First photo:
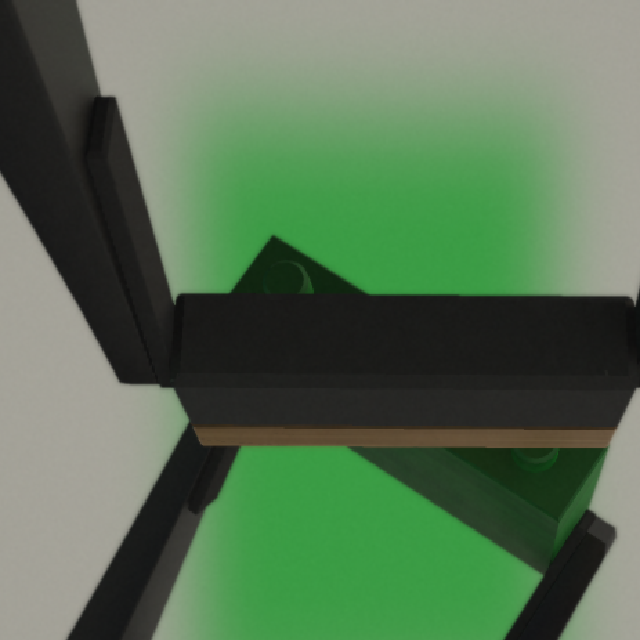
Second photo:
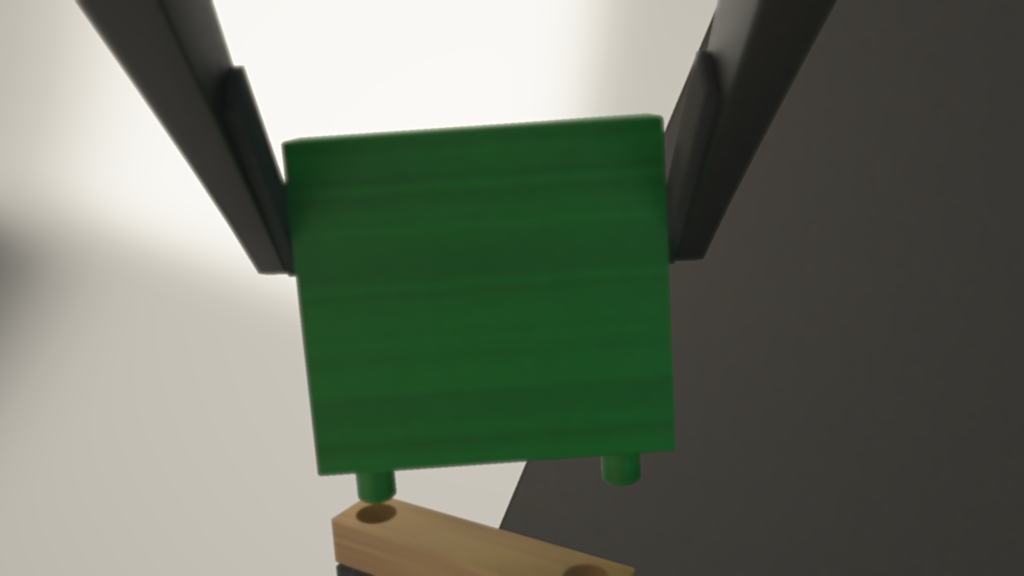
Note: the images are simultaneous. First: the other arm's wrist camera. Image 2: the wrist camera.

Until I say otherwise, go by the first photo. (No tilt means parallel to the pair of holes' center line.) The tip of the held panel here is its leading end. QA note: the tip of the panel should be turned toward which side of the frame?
Right
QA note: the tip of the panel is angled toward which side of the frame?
Left
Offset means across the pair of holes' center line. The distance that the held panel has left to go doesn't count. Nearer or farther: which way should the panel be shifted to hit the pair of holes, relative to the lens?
Nearer
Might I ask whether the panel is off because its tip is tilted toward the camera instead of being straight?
Yes
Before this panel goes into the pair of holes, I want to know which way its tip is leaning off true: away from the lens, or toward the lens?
Toward the lens
